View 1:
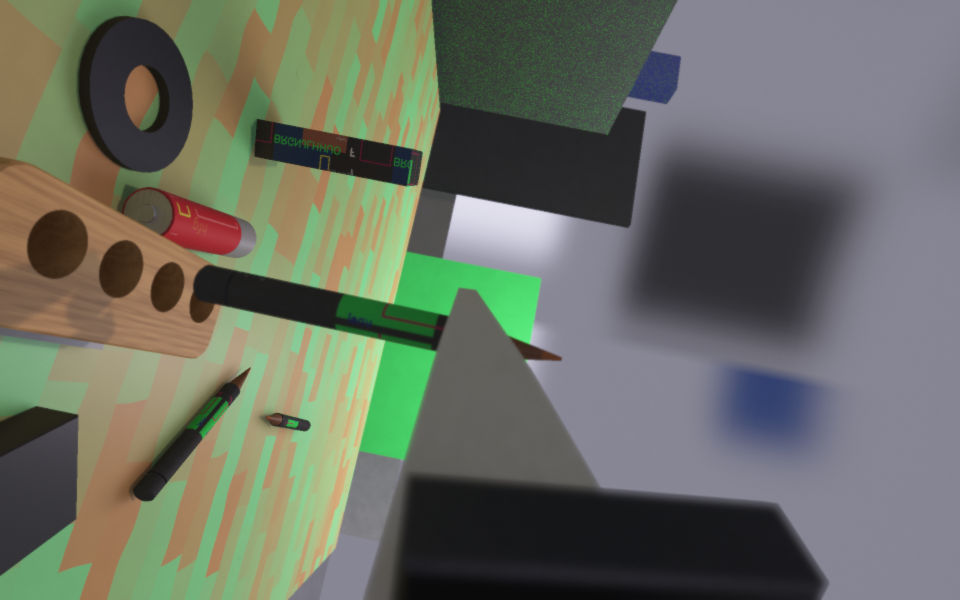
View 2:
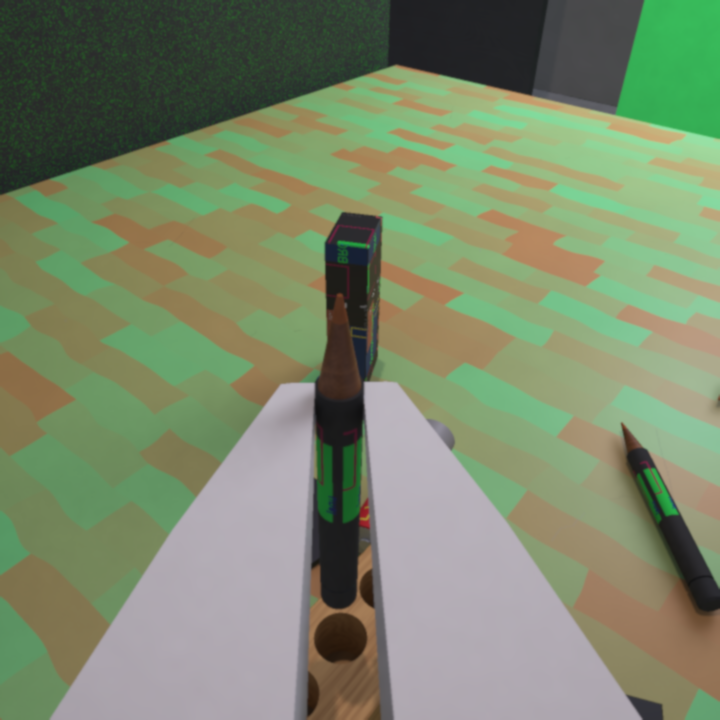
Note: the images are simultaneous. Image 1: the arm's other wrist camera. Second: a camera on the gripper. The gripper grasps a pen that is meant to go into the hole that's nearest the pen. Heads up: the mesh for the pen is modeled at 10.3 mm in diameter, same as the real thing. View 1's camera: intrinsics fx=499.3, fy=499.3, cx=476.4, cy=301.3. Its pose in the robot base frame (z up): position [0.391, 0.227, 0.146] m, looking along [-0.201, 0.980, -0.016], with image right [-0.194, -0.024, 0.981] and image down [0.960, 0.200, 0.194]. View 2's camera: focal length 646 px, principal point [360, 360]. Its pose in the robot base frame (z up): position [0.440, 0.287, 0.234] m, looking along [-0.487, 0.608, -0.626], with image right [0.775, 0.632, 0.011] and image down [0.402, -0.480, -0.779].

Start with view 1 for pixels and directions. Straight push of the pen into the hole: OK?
Yes. It's lined up and straight, so guide it straight in.
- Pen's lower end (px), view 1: [202, 282]
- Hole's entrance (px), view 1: [122, 269]
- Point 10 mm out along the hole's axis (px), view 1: [157, 276]
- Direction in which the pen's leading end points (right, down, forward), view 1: [-0.98, -0.21, 0.02]
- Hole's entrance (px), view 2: [340, 637]
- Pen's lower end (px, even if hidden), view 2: [338, 594]
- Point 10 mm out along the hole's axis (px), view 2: [340, 620]
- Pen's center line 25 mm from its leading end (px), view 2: [339, 541]
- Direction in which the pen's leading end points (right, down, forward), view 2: [-0.02, 0.77, 0.63]
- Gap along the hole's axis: 22.0 mm
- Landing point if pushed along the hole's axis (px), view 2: [339, 634]
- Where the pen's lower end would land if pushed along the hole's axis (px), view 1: [124, 266]
